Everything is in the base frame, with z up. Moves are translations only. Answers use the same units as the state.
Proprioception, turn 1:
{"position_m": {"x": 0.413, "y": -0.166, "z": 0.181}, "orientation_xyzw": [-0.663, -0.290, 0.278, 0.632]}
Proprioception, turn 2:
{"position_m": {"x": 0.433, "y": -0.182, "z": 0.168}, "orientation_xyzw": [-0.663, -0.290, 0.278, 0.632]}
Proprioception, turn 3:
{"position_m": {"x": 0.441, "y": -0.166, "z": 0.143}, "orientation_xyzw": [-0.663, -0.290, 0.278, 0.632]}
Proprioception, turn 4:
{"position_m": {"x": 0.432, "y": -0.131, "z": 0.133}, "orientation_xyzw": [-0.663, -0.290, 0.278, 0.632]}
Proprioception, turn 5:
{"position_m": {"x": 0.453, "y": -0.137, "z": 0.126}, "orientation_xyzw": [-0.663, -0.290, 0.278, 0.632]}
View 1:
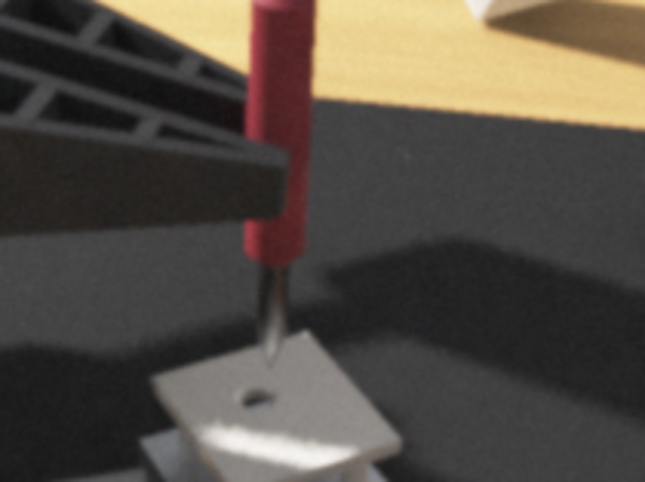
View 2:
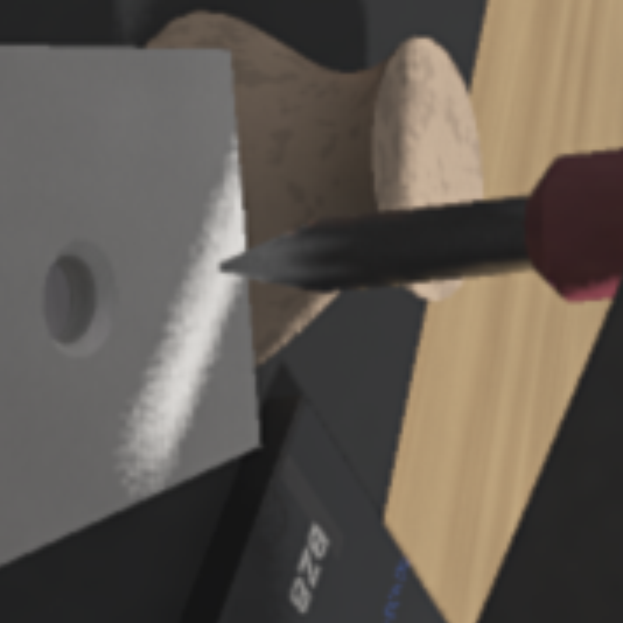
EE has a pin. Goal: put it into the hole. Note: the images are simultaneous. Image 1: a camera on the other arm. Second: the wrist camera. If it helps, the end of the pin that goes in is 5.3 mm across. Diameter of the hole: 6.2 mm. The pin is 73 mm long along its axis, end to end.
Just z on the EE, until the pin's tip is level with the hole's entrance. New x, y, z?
{"x": 0.453, "y": -0.137, "z": 0.117}
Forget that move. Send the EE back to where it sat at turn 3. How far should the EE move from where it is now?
{"x": -0.012, "y": -0.029, "z": 0.017}
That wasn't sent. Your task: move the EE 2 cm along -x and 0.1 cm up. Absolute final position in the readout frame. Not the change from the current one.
{"x": 0.433, "y": -0.137, "z": 0.127}
